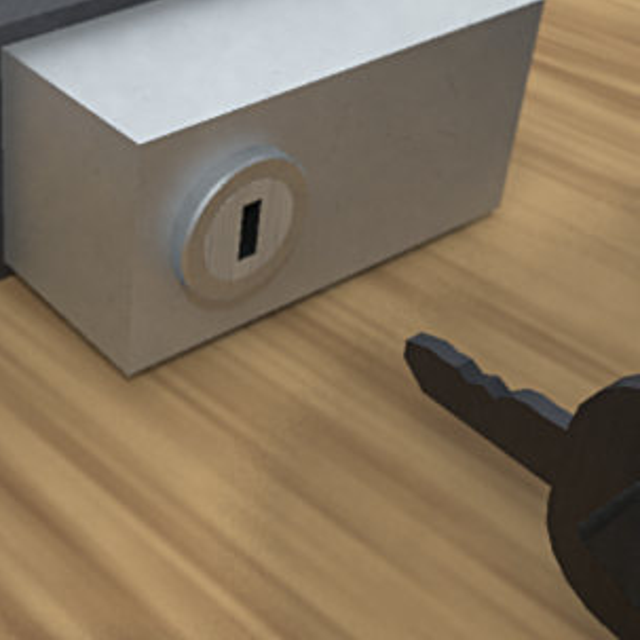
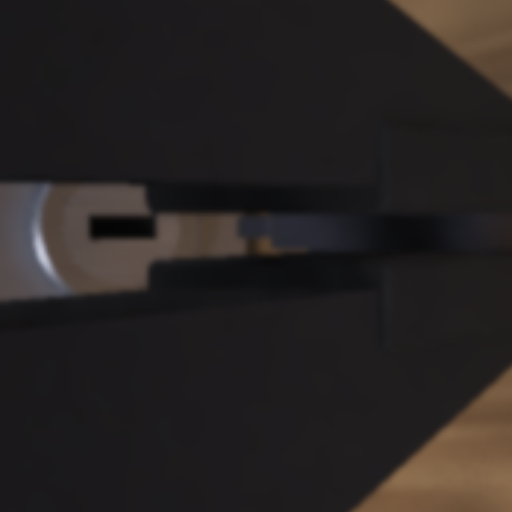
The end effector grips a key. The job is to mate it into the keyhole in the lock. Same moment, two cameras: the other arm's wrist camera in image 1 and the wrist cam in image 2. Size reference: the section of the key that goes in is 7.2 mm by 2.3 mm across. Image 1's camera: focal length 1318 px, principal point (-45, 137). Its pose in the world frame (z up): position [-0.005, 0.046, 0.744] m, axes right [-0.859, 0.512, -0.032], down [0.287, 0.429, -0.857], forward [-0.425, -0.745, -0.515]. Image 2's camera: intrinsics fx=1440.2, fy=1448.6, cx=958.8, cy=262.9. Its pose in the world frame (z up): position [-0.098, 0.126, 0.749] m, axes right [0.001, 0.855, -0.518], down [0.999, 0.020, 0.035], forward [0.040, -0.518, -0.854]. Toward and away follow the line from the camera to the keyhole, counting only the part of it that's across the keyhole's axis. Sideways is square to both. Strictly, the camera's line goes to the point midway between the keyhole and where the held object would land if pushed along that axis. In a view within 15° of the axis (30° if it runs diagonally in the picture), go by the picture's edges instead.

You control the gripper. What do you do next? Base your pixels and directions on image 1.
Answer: It's lined up and straight, so guide it straight in.
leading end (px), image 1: (412, 344)
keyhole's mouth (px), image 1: (249, 230)
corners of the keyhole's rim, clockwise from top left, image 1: (242, 205), (261, 197), (256, 253), (236, 261)
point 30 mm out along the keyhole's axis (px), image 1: (457, 377)
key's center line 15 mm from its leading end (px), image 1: (537, 432)
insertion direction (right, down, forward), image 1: [-0.51, -0.43, 0.74]
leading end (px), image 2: (246, 227)
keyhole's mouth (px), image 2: (123, 227)
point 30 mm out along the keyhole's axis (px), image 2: (280, 229)
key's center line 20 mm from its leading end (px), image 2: (365, 228)
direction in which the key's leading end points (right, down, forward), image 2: [-0.86, -0.02, 0.52]
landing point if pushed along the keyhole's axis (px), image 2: (123, 225)
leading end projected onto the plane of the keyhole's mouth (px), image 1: (250, 229)
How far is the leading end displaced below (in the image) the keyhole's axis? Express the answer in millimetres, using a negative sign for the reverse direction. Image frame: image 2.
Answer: 0
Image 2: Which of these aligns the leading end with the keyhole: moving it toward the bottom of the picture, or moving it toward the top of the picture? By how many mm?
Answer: 0 mm
